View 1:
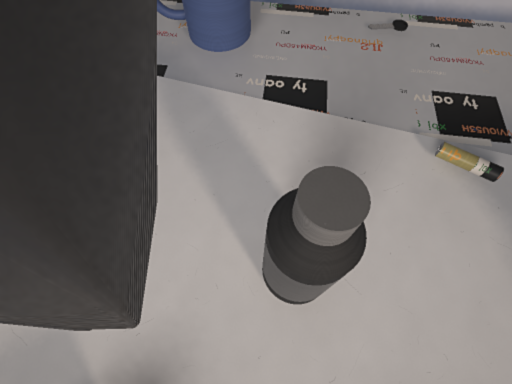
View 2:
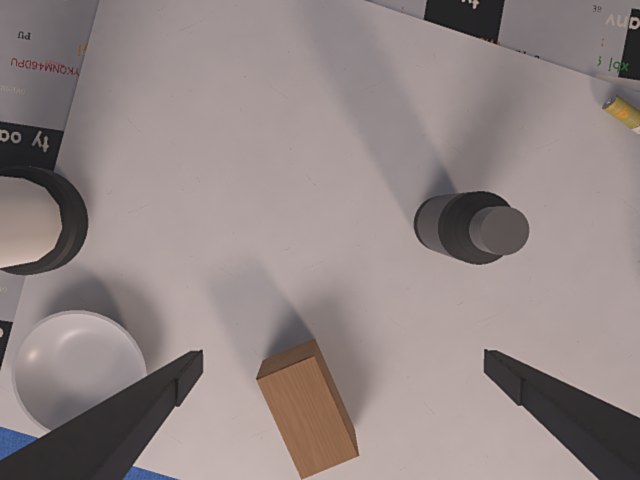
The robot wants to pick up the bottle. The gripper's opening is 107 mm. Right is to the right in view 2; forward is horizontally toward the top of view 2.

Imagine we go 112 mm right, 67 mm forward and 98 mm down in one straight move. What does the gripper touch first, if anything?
Nothing
